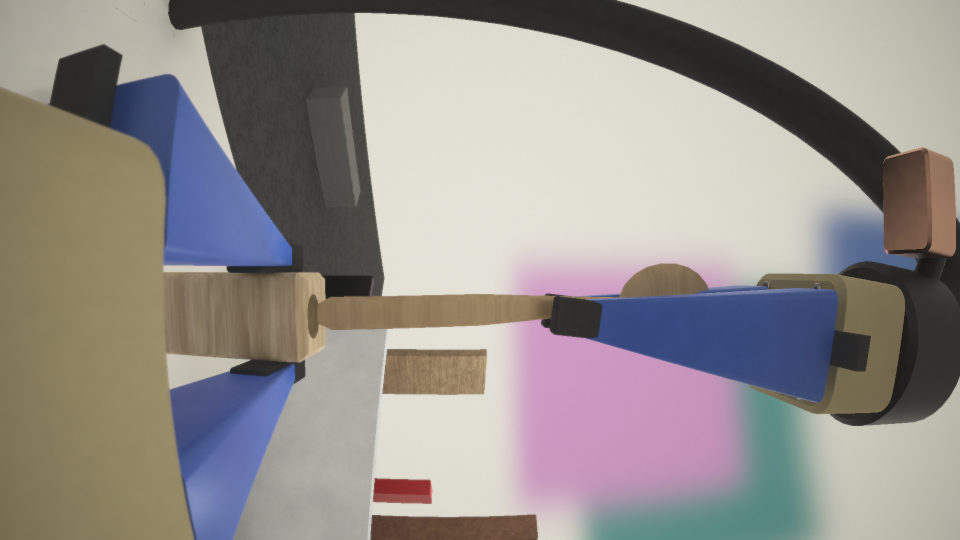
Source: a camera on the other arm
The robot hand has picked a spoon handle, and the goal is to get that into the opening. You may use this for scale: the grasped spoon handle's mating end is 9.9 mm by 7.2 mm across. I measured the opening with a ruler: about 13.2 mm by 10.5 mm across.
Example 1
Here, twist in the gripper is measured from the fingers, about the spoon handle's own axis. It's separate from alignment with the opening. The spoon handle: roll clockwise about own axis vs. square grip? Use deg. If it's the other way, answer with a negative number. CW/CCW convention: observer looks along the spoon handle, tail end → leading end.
0
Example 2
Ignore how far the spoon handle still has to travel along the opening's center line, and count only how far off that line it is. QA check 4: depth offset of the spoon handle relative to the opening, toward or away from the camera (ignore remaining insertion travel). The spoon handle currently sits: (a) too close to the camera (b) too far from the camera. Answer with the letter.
b
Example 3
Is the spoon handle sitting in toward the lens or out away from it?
out
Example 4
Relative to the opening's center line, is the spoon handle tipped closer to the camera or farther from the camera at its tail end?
Farther
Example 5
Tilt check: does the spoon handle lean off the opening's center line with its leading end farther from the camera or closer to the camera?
Closer
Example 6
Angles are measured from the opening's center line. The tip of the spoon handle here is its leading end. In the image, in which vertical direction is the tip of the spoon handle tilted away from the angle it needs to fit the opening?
Down
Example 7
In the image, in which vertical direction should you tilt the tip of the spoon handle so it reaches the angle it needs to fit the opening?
Up
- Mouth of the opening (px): (313, 316)
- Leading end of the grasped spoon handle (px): (318, 313)
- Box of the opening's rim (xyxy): [307, 294, 318, 338]
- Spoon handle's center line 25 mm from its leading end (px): (400, 312)
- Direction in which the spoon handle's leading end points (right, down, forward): [-0.97, 0.01, -0.24]
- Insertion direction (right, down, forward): [-1.00, 0.00, -0.02]
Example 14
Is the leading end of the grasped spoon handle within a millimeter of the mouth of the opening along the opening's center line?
Yes
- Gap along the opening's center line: 0.9 mm
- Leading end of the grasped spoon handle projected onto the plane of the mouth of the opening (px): (315, 313)
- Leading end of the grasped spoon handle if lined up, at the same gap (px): (316, 316)
